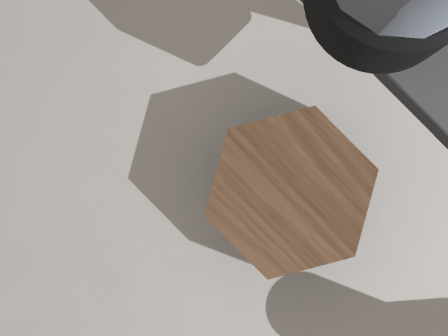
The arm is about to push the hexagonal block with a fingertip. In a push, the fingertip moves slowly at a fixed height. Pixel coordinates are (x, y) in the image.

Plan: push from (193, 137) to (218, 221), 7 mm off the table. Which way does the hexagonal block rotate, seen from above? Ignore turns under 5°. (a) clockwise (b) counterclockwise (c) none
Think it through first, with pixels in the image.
In the image, it goes mostly down.
The center of mass is at (291, 191).
The push's line passes left of the center of mass.
Pushing down, left of the center of mass, turns it counterclockwise.
Answer: b
